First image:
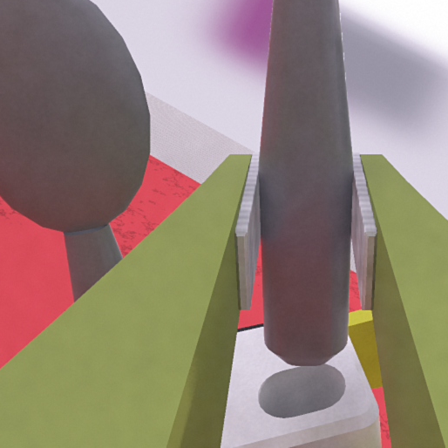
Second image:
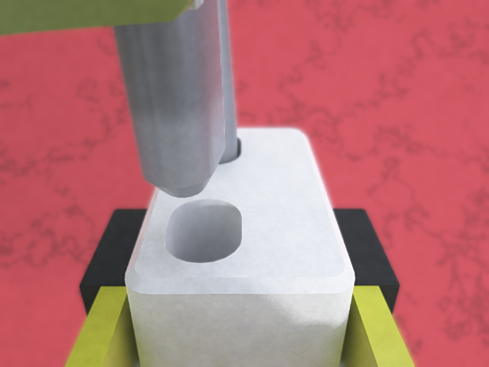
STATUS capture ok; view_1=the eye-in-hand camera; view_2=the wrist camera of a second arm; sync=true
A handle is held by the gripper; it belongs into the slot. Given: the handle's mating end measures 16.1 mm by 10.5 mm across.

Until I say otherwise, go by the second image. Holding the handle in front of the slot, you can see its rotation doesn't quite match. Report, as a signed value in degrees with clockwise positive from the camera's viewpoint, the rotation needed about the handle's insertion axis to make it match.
-12 degrees
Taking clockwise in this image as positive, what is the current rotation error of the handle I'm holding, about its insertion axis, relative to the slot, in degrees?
+12°
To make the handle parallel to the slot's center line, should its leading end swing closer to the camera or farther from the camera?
Closer
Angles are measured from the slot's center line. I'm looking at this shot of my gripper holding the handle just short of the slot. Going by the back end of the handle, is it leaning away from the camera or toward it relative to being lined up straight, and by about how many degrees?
Toward the camera, 5°
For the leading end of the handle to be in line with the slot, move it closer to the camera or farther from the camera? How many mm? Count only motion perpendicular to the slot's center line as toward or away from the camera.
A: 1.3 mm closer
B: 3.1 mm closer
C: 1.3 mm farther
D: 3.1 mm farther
C
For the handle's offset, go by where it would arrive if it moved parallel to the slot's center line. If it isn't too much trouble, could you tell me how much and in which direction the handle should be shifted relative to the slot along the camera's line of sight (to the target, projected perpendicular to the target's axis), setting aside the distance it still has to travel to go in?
1.3 mm away from the camera
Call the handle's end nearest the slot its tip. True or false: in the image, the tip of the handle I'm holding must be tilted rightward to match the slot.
False
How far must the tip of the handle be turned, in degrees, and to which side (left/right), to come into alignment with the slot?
2 degrees, left
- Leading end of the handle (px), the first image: (305, 353)
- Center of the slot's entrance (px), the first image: (301, 389)
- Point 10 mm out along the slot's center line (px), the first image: (296, 349)
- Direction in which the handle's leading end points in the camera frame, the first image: [0.00, 0.93, 0.36]
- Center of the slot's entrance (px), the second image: (204, 227)
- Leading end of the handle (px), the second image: (188, 178)
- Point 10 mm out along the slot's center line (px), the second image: (201, 175)
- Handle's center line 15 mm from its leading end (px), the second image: (176, 85)
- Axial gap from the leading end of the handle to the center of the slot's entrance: 10.2 mm
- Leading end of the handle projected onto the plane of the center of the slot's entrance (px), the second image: (192, 232)
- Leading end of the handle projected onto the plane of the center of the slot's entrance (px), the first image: (311, 394)
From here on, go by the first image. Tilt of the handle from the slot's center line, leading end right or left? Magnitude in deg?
6 degrees left
